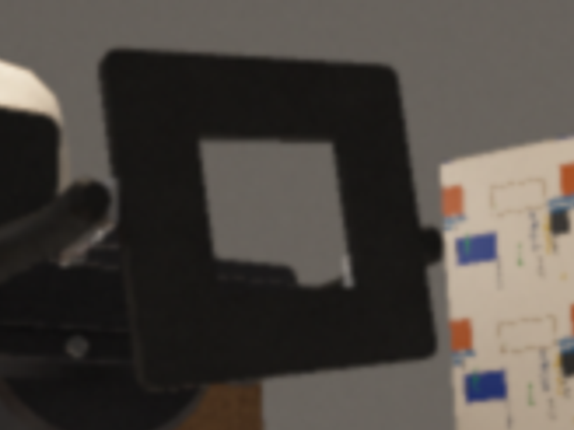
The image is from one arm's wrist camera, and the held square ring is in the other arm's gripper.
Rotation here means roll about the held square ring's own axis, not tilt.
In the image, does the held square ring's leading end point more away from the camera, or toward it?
Toward
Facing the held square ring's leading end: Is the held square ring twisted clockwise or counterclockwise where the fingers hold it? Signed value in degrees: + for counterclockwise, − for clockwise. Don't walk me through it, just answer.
8
